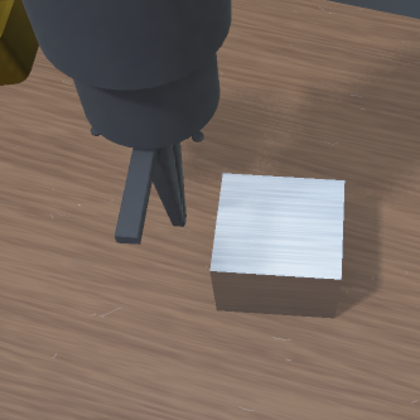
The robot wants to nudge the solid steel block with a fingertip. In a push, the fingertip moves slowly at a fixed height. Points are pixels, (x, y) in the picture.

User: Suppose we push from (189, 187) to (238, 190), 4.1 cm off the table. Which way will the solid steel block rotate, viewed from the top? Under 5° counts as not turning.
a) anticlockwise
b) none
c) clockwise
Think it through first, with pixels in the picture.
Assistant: In the picture, it goes mostly right.
The center of mass is at (279, 246). Projected to the push's height, it's at (279, 231).
The push's line passes above the center of mass.
Pushing right, above the center of mass, turns it clockwise.
Answer: c
